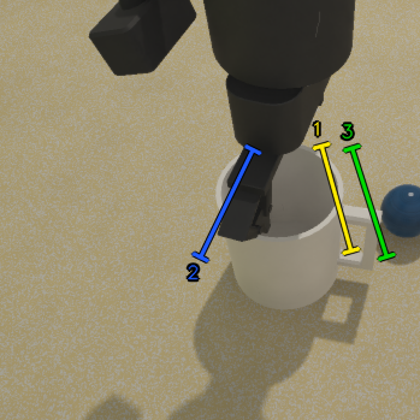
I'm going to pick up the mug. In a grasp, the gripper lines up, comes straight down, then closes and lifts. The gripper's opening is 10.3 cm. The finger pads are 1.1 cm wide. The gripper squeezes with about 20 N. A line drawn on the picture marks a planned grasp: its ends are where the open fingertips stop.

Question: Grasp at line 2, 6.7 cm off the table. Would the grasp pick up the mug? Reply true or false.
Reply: false
